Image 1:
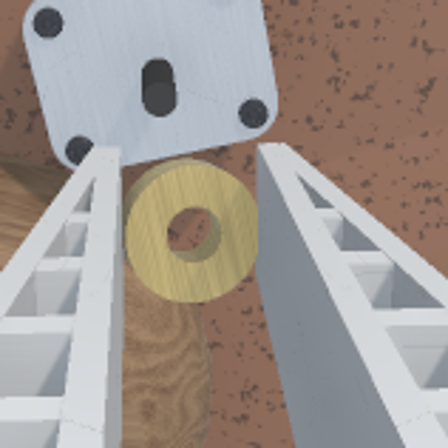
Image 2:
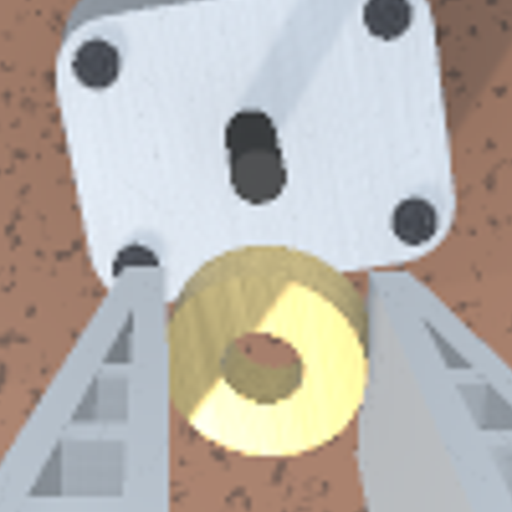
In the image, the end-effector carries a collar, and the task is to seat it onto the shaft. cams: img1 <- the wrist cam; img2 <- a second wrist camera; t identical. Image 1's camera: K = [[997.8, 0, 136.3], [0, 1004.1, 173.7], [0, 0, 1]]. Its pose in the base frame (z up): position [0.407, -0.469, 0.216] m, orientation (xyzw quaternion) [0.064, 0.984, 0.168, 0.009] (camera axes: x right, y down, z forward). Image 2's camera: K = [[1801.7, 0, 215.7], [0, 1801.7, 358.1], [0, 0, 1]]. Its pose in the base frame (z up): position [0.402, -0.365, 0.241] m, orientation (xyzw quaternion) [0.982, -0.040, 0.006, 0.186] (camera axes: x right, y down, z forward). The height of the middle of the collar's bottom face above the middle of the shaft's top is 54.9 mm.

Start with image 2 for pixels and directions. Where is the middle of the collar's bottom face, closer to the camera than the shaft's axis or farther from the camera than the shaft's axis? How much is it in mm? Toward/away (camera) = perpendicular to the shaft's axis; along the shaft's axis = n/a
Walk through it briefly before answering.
Image 2: leading end at x=272, y=332, shaft at x=258, y=177
Image 1: leading end at x=183, y=225, shaft at x=159, y=99
Let g be the gap along the axis, d the offset away from image 2's camera, and s the offset to the right in image 2
s ≈ -1.3 mm
In image 2 it looks 13.2 mm out along the axis: 0.27 g + 0.96 d + 0.01 s = 13.2
In image 1 it looks 16.1 mm out along the axis: 0.26 g - 0.96 d + 0.12 s = 16.1
Solving: g = 55.6 mm, d = -1.9 mm
So: 1.9 mm closer
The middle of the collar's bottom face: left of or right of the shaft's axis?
left
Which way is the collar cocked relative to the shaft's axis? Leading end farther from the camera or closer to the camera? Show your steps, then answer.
Leading end at x=272, y=332
10 mm back along its center line: x=255, y=394
If it were straight, that would be at x=279, y=376
The difference has a component of 15.6 px farther from the camera
At about 11.49 px/mm, that's 15.6 / 11.49 = 1.4 mm
Its rear end leans asin(1.4 / 10) = 8° that way, so its leading end points closer to the camera
So: closer
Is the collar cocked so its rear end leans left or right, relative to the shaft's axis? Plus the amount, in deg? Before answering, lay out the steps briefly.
Leading end at x=272, y=332
10 mm back along its center line: x=255, y=394
If it were straight, that would be at x=279, y=376
The difference has a component of 26.7 px left
At about 12.44 px/mm, that's 26.7 / 12.44 = 2.1 mm
Its rear end leans asin(2.1 / 10) = 12° that way, so its leading end points right
So: 12° left
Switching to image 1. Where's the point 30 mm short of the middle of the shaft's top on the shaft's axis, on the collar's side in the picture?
x=164, y=152
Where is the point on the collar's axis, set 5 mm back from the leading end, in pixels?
x=192, y=233
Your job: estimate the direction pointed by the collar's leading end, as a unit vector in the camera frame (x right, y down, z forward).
[-0.18, -0.15, 0.97]
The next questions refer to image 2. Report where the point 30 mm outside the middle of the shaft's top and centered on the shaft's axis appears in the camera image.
x=273, y=259
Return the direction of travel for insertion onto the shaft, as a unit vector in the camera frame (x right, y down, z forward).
[-0.03, -0.36, 0.93]
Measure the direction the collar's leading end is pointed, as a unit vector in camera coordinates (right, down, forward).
[0.16, -0.51, 0.84]
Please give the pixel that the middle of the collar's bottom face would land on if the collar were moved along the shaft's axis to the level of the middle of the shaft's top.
x=244, y=163
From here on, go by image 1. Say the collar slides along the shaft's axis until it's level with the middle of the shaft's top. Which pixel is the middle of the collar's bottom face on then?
x=169, y=108
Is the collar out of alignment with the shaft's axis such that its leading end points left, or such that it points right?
left
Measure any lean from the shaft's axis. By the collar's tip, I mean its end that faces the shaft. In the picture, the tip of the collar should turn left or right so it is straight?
right
